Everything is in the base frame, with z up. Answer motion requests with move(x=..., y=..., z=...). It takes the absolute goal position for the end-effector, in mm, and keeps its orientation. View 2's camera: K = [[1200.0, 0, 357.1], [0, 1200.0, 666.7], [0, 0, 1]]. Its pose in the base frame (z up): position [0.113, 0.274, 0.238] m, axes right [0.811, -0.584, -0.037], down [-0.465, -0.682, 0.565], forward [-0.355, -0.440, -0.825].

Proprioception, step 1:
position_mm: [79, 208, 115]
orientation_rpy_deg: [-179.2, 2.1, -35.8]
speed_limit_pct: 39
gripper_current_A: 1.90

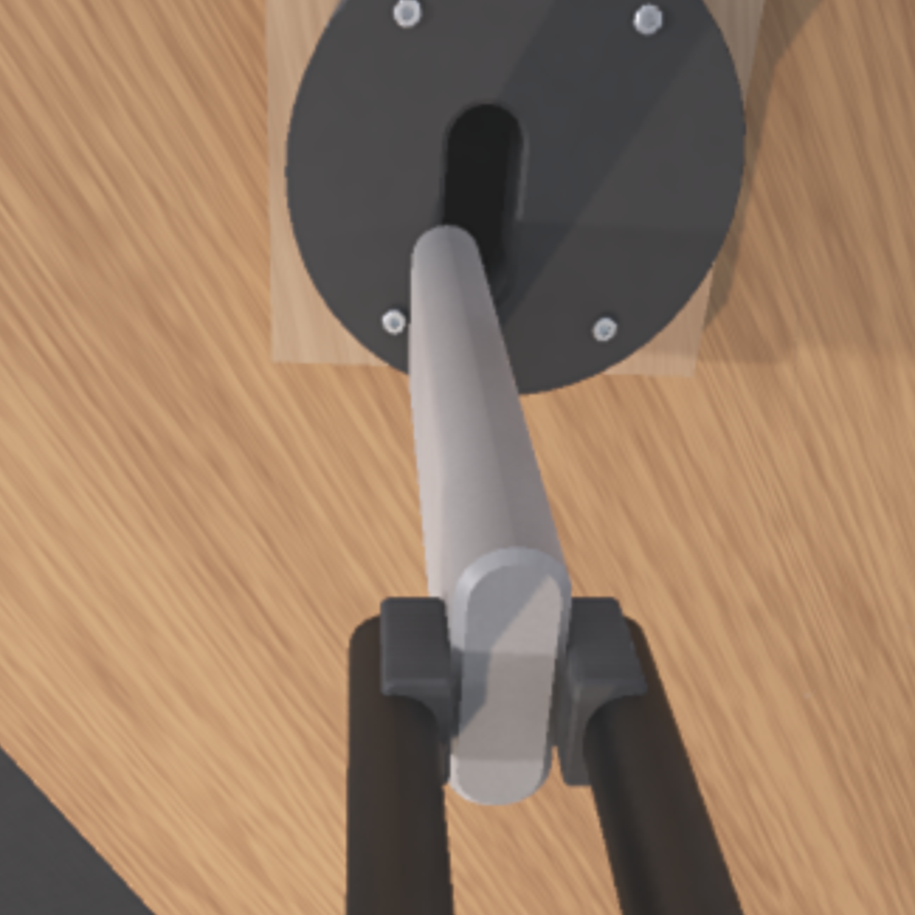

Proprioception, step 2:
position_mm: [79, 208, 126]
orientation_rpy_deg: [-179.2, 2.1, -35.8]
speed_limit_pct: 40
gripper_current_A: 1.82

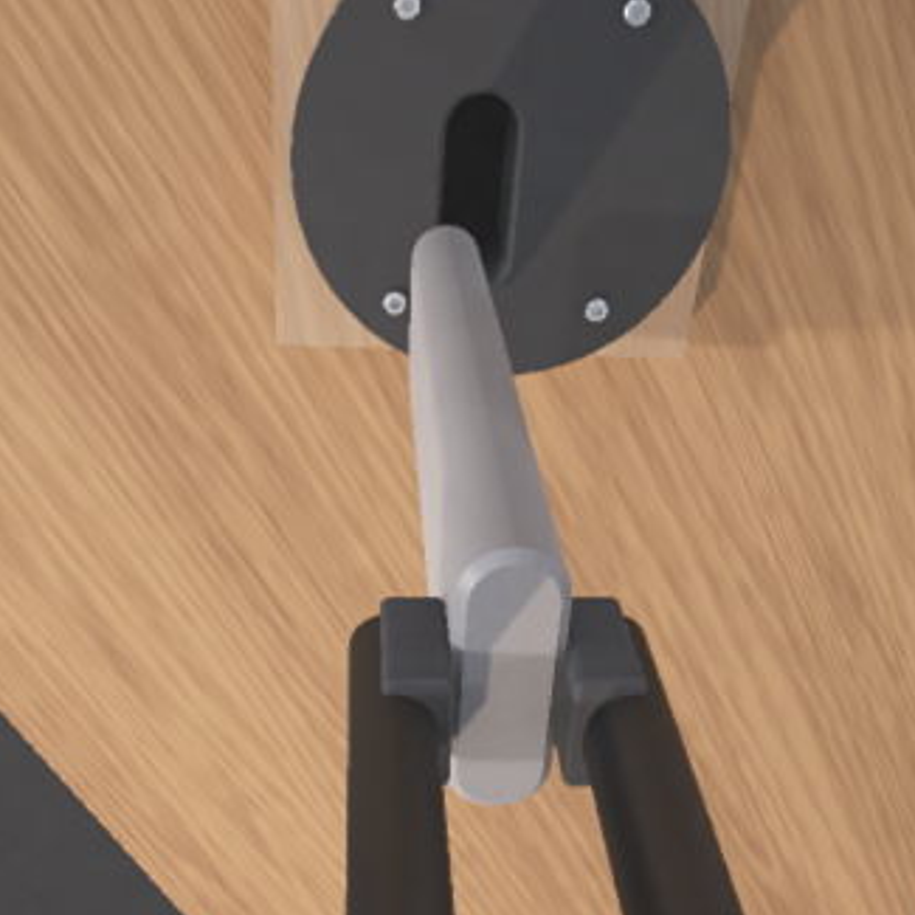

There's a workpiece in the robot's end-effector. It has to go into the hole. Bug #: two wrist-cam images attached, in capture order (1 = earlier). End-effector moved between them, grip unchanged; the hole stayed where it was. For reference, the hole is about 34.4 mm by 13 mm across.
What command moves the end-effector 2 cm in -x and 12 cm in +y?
move(x=59, y=328, z=126)
